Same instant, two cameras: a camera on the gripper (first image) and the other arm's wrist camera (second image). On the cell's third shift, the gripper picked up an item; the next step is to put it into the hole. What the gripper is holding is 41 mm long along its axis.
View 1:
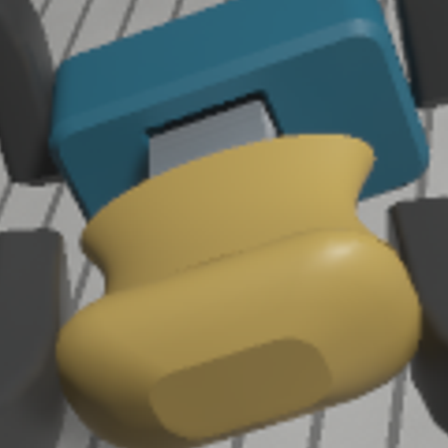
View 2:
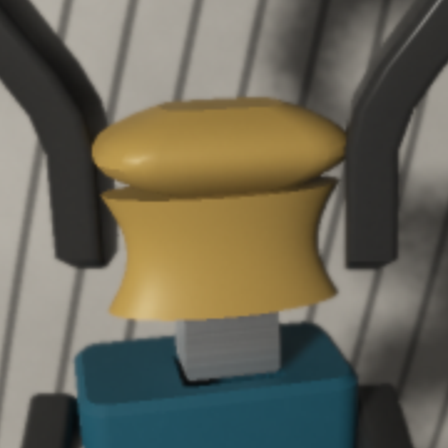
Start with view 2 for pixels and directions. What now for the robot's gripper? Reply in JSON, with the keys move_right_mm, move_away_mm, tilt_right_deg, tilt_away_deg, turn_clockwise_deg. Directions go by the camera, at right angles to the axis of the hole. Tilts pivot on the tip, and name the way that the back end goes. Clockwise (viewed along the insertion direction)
{"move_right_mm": 0.2, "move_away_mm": 0.0, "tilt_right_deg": -1, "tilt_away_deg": -1, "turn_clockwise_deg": 1}
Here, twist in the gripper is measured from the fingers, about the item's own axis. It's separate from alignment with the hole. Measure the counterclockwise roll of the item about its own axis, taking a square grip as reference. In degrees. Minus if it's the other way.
18
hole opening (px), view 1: (218, 148)
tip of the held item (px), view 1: (219, 149)
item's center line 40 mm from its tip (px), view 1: (240, 384)
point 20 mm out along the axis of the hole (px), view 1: (229, 250)
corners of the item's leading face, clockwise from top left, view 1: (151, 137), (258, 99), (286, 161), (182, 197)
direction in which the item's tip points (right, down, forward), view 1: [-0.05, -0.52, 0.86]
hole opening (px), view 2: (228, 365)
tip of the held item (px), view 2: (226, 363)
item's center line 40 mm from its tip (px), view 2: (220, 108)
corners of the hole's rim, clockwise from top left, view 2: (176, 356), (266, 346), (282, 374), (186, 386)
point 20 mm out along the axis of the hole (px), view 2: (223, 244)
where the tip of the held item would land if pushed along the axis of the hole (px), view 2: (226, 365)
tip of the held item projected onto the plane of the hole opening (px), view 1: (219, 147)
